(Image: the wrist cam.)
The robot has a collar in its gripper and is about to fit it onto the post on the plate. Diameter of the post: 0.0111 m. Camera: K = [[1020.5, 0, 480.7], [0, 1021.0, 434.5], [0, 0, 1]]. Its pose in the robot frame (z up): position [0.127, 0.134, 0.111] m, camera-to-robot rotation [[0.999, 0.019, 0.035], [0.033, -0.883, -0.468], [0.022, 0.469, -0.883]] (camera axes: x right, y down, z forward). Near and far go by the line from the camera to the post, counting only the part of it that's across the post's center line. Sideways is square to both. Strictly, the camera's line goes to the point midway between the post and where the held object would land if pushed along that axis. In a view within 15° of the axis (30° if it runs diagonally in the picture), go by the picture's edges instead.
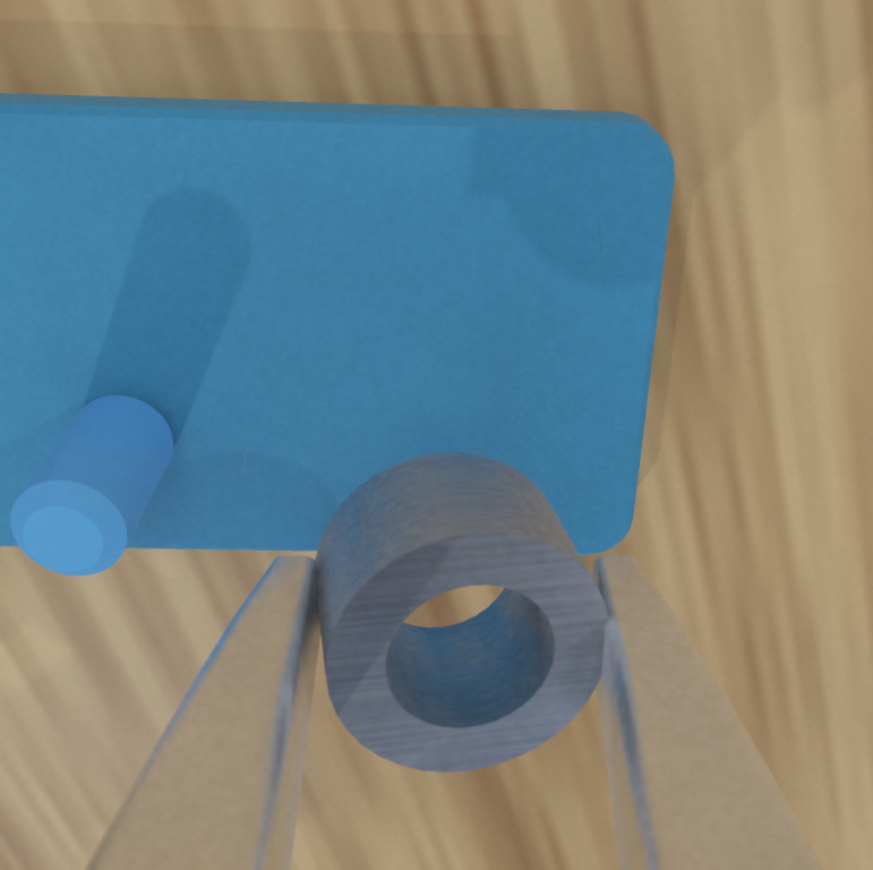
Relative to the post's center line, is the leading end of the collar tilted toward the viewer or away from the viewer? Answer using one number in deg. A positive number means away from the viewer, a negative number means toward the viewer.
+7
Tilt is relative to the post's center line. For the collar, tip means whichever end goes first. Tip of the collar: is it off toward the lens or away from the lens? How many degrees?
Away from the lens, 7°
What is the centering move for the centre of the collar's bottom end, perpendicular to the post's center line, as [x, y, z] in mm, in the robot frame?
[-36.1, -0.7, 0.0]
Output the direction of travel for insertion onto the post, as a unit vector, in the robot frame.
[0.00, 0.00, -1.00]
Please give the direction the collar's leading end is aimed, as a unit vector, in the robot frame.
[-0.18, -0.06, -0.98]
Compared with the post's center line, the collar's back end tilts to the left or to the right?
Right
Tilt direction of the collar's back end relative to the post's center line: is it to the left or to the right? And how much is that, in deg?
Right, 9 deg
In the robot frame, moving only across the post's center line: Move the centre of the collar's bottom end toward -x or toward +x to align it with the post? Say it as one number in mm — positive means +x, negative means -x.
-36.1
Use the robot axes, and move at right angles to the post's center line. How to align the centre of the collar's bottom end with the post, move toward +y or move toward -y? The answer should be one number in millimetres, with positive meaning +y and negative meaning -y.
-0.7
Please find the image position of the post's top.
[62, 539]
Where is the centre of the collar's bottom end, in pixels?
[440, 564]
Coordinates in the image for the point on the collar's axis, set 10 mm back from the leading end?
[461, 627]
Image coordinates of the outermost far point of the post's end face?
[56, 570]
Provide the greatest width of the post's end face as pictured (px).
82 px
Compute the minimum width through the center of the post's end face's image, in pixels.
62 px
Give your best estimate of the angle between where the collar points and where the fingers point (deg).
18 deg
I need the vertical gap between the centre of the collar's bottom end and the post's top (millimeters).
4.2 mm
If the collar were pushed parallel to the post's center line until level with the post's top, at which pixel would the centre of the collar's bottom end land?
[441, 539]
